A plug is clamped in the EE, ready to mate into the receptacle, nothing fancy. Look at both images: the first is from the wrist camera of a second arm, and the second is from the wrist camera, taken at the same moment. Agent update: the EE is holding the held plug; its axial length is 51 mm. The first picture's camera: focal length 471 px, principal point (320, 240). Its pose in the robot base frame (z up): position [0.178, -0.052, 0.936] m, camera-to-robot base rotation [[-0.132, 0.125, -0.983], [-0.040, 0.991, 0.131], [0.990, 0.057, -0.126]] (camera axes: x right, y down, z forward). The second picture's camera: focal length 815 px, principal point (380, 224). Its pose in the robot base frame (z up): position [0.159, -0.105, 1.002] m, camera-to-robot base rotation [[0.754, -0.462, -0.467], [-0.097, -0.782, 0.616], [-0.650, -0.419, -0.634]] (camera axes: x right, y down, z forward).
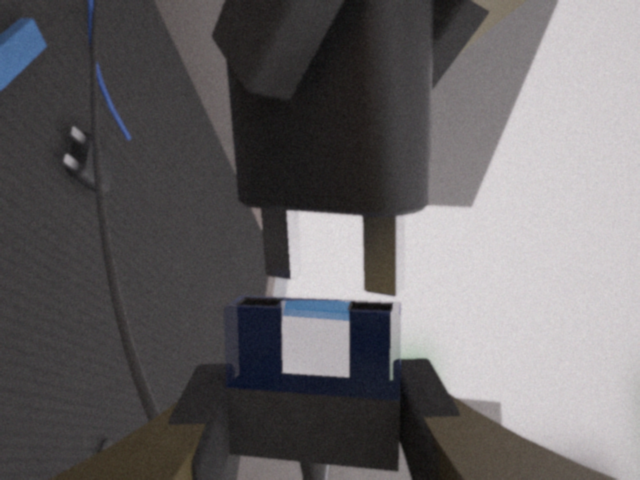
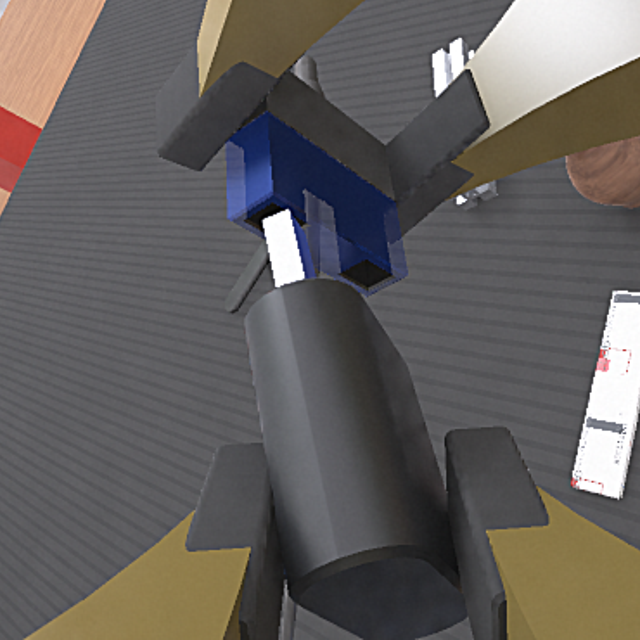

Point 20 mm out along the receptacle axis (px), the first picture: (312, 200)
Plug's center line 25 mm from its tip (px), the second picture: (347, 406)
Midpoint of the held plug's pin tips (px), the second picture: (312, 264)
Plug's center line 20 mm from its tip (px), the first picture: (327, 179)
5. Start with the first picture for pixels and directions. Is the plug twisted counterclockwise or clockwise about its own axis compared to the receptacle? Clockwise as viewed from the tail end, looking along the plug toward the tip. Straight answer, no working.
Clockwise
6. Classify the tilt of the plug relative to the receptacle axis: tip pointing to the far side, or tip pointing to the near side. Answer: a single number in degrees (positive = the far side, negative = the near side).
7.6
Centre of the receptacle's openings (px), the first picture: (313, 303)
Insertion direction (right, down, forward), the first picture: [0.01, 0.99, 0.13]
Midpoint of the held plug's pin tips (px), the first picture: (331, 283)
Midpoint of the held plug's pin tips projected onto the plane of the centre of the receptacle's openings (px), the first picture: (331, 304)
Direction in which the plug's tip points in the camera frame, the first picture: [0.04, 0.97, 0.26]
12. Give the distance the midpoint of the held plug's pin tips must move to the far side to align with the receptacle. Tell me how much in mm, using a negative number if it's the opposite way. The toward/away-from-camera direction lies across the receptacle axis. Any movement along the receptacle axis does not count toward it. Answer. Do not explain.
0.5
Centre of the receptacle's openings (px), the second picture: (324, 251)
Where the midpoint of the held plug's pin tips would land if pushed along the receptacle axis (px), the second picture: (310, 243)
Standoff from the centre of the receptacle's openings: 4.1 mm
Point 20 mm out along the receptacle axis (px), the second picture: (336, 363)
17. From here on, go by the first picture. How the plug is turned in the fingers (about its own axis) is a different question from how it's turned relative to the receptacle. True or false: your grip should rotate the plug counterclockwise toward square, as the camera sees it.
False
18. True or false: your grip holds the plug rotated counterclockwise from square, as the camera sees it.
True
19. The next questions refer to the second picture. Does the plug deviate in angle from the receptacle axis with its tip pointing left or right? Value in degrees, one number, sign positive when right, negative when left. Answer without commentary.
-6.6
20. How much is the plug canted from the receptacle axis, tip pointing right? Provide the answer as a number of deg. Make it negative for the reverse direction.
-6.6
